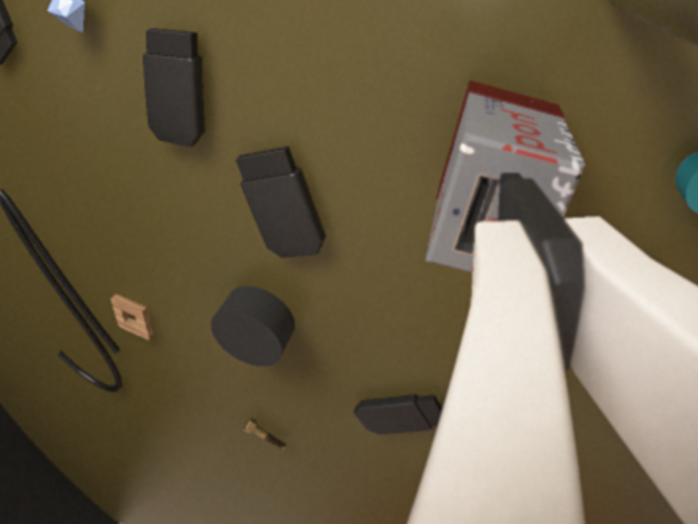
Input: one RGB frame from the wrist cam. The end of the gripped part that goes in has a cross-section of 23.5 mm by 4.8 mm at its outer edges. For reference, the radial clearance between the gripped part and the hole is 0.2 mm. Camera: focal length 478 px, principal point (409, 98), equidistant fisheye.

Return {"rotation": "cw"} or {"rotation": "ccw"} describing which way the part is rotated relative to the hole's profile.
{"rotation": "ccw"}
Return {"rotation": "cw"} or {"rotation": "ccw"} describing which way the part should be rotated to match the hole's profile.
{"rotation": "cw"}
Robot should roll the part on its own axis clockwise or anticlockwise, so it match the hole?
clockwise
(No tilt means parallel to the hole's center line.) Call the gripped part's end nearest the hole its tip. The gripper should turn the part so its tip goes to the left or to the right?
So the tip goes to the right.
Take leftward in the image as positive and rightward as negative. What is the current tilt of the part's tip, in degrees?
9°
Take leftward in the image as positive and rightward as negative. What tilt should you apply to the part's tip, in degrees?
-9°
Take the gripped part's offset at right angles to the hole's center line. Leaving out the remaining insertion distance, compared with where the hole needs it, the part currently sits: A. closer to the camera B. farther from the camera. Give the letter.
A
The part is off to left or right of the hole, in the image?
Right
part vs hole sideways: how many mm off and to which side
7.9 mm, right
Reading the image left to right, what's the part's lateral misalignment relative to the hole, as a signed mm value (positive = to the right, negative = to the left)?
+7.9 mm
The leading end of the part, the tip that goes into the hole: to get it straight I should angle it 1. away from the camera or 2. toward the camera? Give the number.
2
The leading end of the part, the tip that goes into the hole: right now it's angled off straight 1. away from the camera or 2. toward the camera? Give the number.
1
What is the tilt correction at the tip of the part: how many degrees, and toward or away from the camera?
7° toward the camera
